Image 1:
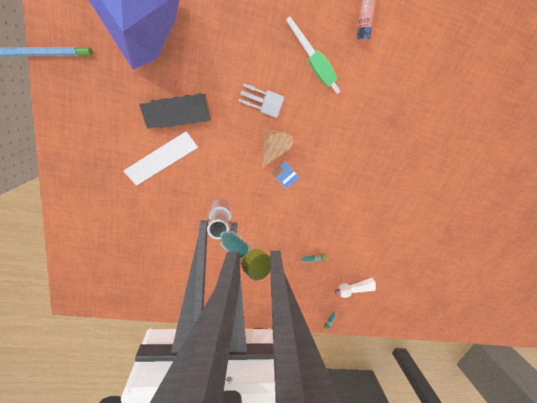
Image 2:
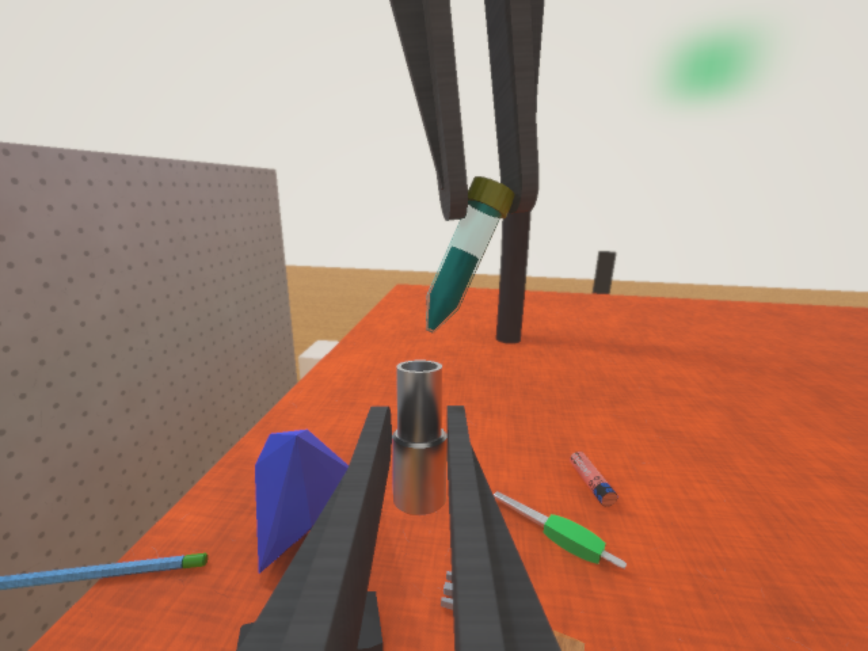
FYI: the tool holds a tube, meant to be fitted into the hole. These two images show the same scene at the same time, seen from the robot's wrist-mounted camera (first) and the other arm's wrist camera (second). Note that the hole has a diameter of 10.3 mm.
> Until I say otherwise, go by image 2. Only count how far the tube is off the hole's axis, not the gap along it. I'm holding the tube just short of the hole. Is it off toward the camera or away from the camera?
It's off away from the camera.
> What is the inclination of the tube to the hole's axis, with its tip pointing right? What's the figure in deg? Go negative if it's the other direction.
-24
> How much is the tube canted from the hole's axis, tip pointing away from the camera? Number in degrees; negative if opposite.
-3
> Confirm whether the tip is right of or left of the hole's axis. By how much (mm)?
right, 3 mm
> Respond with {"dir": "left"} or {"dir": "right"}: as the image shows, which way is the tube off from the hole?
{"dir": "right"}
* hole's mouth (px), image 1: (218, 229)
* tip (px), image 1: (222, 234)
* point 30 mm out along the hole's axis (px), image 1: (214, 253)
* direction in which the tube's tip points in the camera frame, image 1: [-0.53, -0.23, 0.81]
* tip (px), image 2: (429, 331)
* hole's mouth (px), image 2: (419, 366)
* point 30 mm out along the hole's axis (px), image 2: (419, 256)
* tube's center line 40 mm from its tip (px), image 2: (490, 195)
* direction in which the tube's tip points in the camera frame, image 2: [-0.41, 0.91, 0.10]
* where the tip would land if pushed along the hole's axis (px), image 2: (429, 364)
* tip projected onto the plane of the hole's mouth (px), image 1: (223, 227)
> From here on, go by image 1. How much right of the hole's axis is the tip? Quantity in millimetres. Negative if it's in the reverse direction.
3
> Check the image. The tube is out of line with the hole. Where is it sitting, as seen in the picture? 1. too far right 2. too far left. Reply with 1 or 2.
1
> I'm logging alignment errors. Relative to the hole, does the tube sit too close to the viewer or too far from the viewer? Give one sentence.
It sits too close to the viewer.
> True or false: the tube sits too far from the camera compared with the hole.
False
